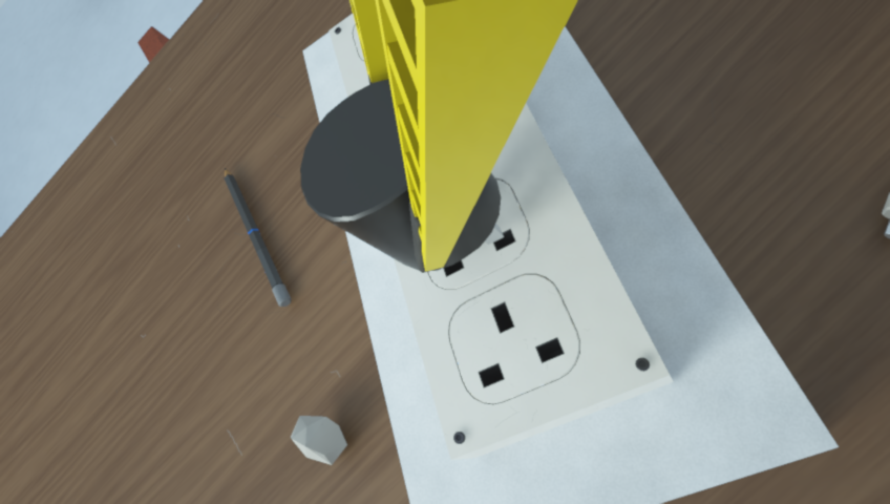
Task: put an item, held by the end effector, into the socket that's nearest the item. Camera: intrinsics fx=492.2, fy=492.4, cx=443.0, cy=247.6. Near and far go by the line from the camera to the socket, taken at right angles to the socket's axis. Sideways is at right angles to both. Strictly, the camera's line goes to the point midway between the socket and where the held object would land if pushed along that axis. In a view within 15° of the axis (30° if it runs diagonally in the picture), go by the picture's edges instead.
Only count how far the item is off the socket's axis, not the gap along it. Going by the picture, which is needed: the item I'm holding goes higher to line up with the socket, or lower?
higher

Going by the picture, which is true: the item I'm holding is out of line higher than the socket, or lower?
lower
